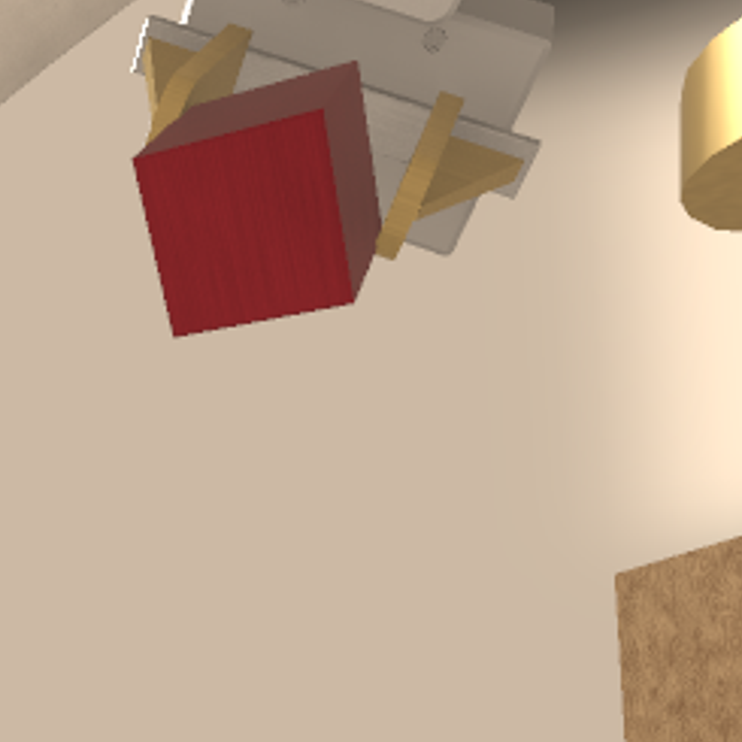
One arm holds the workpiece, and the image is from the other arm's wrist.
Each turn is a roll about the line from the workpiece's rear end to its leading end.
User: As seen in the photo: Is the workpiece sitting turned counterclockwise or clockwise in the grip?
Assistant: counterclockwise
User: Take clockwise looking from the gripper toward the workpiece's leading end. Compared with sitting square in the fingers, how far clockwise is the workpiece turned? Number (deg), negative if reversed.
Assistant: 32
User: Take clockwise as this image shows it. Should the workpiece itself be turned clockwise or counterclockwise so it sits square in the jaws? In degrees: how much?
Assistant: 32° clockwise
